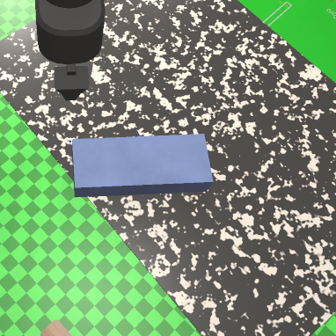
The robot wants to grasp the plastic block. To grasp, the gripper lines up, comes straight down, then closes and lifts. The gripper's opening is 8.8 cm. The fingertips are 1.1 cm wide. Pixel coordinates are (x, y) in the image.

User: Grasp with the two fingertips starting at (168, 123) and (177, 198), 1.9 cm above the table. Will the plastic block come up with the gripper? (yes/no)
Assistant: yes
